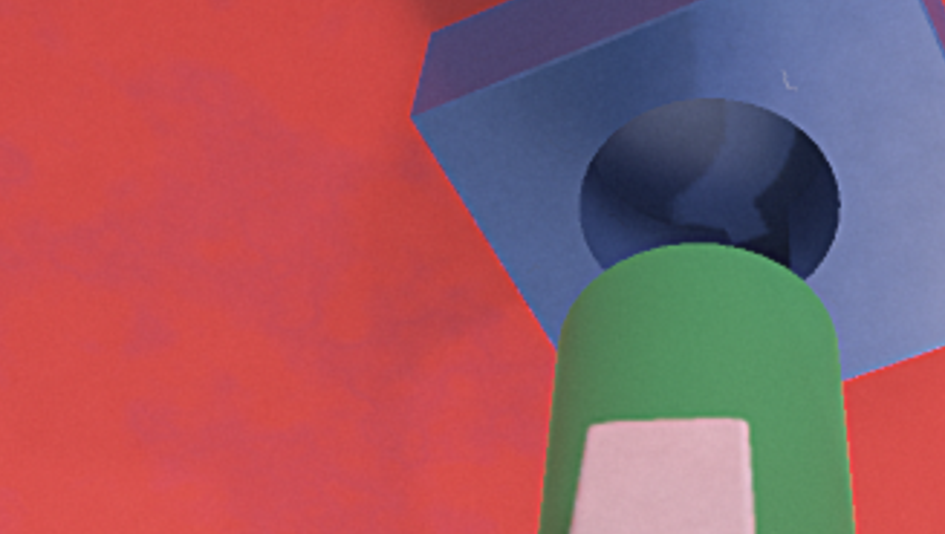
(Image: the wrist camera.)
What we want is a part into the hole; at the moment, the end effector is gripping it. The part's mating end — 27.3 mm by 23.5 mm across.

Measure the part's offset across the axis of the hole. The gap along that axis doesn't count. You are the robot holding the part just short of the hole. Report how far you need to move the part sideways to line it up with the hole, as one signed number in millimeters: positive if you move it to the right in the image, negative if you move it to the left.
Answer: +1 mm
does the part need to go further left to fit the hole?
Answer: no
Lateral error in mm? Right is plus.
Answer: -1 mm
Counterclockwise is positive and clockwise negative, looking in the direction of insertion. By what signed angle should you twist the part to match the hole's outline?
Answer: +22°
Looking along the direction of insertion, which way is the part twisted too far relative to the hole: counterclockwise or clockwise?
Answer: clockwise
